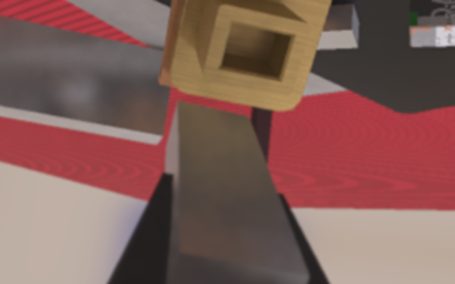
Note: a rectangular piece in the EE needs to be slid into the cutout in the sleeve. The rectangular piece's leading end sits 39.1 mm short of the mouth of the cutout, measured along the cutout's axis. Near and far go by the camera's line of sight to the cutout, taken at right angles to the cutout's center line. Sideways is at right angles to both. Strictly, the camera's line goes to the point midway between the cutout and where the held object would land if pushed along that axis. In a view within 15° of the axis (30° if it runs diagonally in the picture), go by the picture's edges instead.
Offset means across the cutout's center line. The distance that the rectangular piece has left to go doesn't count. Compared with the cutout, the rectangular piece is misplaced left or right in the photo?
Left
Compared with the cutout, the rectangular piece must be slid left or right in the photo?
Right
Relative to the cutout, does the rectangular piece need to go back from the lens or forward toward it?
Forward toward the lens, 4.0 mm.
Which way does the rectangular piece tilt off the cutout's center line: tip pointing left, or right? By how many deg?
Right, 1.2 degrees
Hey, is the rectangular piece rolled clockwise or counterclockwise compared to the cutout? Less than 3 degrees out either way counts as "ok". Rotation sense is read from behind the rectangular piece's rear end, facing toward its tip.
ok
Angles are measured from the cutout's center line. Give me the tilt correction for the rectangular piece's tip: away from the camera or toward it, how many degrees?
Toward the camera, 2.9°
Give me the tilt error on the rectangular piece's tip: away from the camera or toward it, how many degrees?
Away from the camera, 2.9°
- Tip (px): (207,132)
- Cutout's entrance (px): (256,51)
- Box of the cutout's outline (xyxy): [220, 23, 292, 79]
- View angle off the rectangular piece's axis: 21.1 degrees
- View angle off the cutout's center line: 18.1 degrees
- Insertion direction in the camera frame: [-0.11, -0.34, 0.93]
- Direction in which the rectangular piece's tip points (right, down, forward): [-0.07, -0.31, 0.95]
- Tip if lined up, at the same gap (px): (280,85)
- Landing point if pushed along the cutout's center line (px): (196,89)
